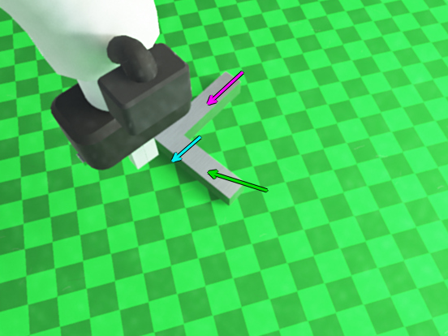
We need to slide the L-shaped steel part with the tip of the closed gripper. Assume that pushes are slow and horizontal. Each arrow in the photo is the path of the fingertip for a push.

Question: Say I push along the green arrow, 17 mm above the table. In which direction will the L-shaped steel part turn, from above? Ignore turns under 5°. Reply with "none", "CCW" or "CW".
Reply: CW
